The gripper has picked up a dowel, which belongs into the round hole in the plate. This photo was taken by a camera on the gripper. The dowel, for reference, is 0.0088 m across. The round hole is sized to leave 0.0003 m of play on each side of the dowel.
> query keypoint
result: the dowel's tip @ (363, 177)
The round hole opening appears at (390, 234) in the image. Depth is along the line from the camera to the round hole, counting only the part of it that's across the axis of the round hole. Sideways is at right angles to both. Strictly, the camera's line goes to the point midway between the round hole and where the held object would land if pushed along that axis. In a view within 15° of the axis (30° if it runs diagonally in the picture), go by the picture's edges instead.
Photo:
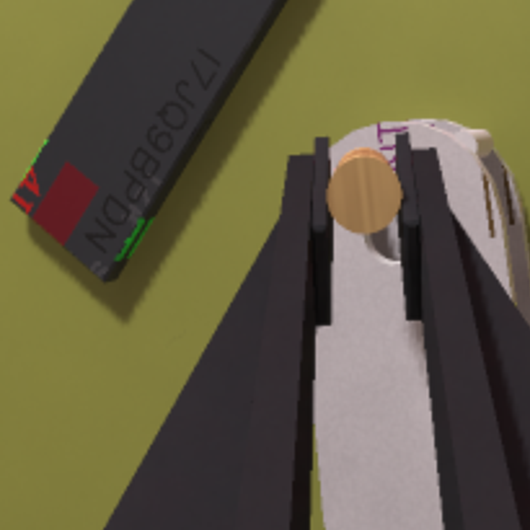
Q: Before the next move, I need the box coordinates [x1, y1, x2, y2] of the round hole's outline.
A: [363, 204, 418, 264]

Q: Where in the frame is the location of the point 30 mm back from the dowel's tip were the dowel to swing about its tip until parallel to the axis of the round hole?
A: (285, 195)

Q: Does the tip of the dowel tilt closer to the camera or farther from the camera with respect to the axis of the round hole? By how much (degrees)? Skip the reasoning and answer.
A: farther, 18°

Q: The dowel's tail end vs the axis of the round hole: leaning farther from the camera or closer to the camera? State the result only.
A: closer

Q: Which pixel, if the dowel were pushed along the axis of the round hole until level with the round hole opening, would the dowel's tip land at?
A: (387, 171)

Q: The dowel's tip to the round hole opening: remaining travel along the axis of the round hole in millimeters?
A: 12.0 mm

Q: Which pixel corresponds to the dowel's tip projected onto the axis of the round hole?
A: (367, 244)

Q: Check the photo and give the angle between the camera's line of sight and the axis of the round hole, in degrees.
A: 19°

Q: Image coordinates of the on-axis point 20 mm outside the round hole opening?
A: (349, 252)

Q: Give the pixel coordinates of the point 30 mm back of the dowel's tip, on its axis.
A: (364, 191)
